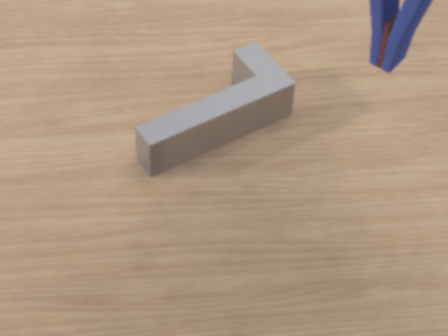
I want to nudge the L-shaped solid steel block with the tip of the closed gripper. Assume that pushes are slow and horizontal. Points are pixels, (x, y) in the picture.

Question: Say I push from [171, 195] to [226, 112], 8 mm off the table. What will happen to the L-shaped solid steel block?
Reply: It slides, and turns clockwise by about 20° (seen from above).
